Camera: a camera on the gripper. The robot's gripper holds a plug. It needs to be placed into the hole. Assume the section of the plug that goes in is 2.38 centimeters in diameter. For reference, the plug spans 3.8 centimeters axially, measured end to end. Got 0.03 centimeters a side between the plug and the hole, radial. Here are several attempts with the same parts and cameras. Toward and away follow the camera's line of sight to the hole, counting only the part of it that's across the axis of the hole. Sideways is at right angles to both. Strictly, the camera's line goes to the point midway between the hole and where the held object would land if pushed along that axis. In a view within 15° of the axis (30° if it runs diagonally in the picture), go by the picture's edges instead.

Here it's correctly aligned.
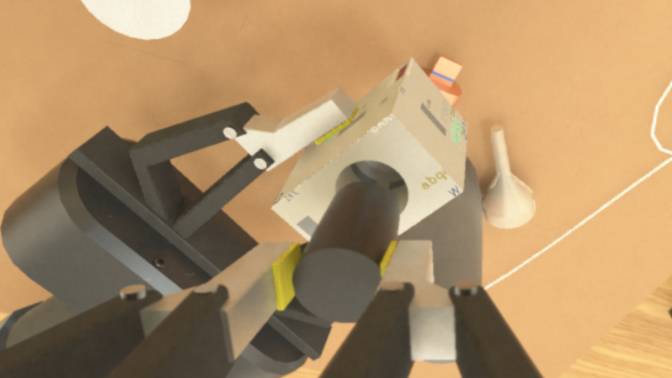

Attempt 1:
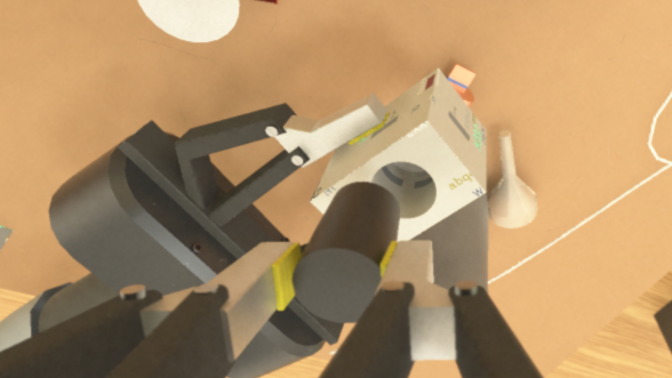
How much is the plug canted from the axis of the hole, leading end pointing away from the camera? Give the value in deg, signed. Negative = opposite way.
0
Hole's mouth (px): [403, 191]
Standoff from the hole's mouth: 29.4 mm

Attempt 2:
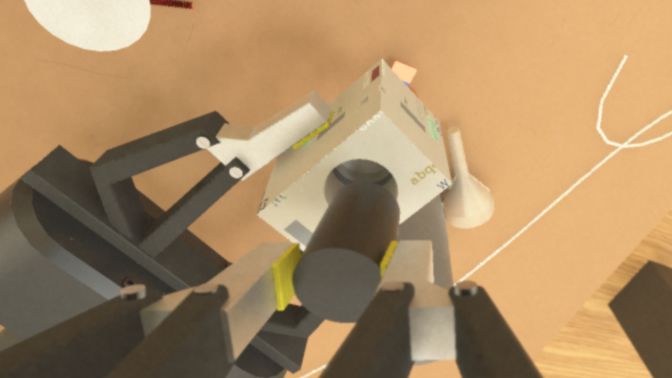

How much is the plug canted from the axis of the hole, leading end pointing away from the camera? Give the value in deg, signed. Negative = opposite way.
-2
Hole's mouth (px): [361, 191]
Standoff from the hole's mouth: 13.2 mm

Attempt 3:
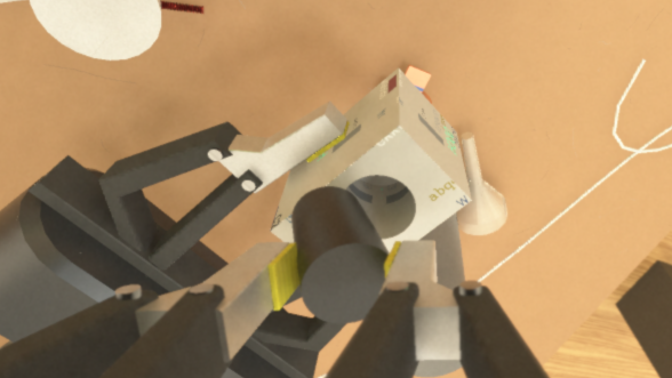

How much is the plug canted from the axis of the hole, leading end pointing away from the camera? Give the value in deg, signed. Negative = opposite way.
5
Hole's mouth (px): [378, 208]
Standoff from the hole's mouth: 4.3 mm

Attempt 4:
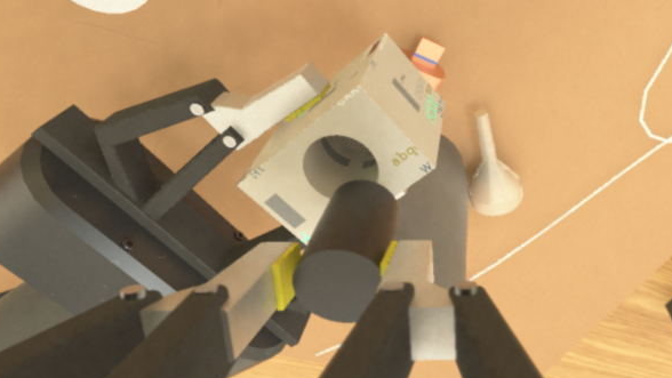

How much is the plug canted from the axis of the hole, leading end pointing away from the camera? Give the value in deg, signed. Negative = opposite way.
-1
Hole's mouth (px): [341, 169]
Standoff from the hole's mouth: 10.6 mm

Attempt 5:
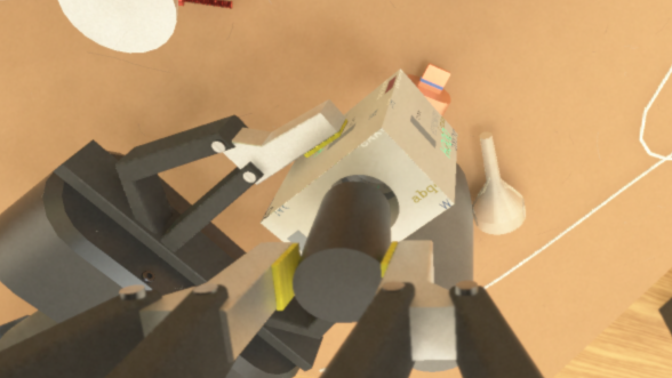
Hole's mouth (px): [362, 206]
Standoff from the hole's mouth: 8.9 mm
